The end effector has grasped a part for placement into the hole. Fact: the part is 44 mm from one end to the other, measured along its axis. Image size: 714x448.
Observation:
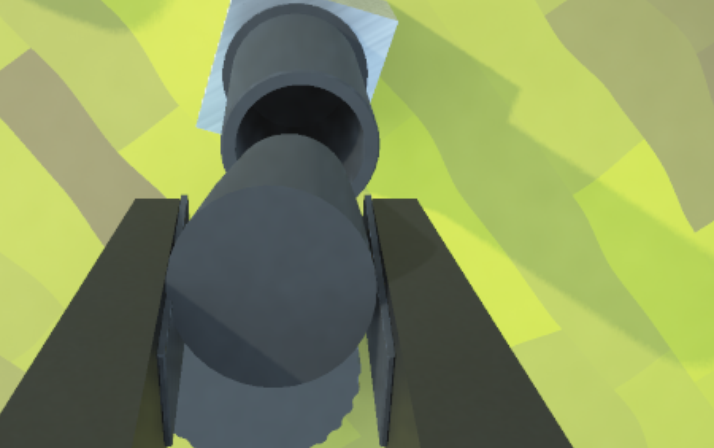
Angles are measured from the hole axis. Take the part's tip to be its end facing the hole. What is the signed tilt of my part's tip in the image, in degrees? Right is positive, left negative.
3°
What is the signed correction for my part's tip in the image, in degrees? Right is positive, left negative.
-3°
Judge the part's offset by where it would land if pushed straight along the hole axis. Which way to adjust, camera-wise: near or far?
Near.
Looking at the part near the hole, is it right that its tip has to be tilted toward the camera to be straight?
Yes
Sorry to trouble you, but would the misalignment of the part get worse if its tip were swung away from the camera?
Yes
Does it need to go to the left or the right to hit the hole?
right
